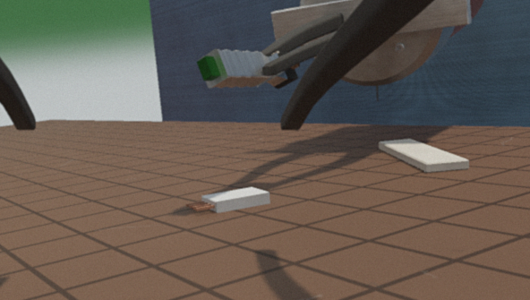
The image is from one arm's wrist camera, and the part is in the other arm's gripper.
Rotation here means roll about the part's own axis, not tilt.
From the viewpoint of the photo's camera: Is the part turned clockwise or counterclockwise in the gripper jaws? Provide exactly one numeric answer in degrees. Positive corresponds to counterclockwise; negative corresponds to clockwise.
22
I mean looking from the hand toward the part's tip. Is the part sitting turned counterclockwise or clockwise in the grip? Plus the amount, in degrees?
22 degrees clockwise
